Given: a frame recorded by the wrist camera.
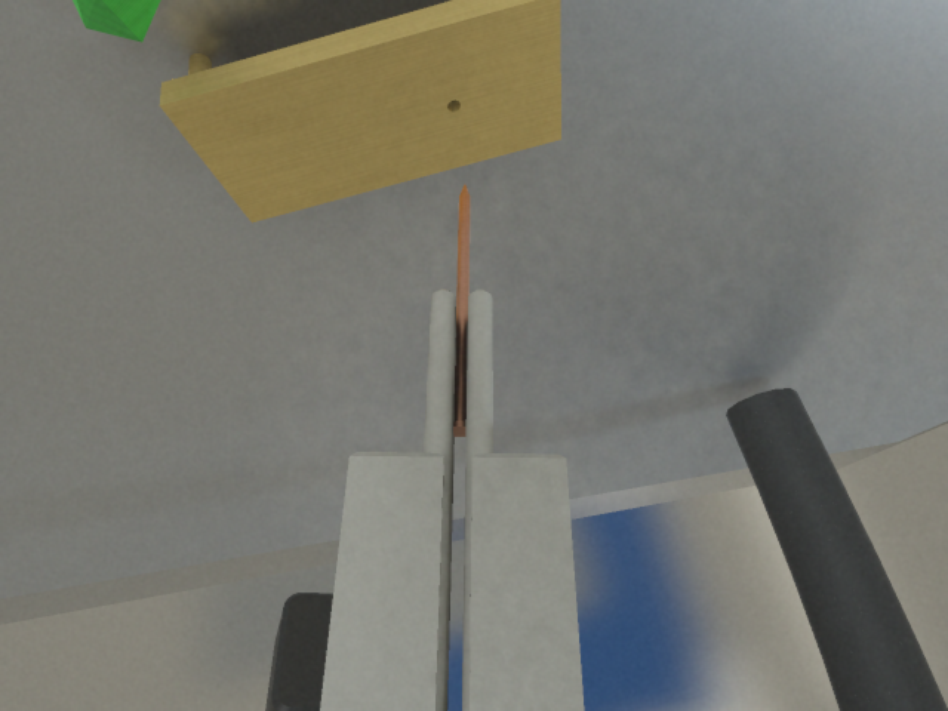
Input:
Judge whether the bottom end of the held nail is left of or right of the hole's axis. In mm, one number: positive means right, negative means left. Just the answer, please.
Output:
-2.4
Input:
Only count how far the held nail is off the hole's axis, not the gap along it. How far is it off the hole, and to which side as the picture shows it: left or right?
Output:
2.4 mm to the left
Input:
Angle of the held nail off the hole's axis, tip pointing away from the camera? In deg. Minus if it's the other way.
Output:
2
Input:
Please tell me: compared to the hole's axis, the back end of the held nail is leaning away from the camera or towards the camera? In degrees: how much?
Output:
2° towards
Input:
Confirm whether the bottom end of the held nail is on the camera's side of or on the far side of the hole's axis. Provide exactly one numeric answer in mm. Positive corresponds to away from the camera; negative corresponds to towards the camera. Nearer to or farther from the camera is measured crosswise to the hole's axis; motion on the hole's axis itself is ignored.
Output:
1.6
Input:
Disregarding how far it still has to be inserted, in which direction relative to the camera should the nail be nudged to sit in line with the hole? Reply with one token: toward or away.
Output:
toward
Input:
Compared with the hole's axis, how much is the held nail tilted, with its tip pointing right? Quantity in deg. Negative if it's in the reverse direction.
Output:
12
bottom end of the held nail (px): [465, 184]
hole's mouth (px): [454, 106]
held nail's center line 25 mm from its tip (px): [463, 274]
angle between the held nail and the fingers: 0°
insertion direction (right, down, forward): [-0.20, -0.87, 0.45]
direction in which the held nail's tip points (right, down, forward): [0.01, -0.89, 0.46]
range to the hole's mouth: 14.8 cm
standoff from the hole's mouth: 24.0 mm
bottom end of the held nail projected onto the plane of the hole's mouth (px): [446, 114]
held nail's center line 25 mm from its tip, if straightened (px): [488, 272]
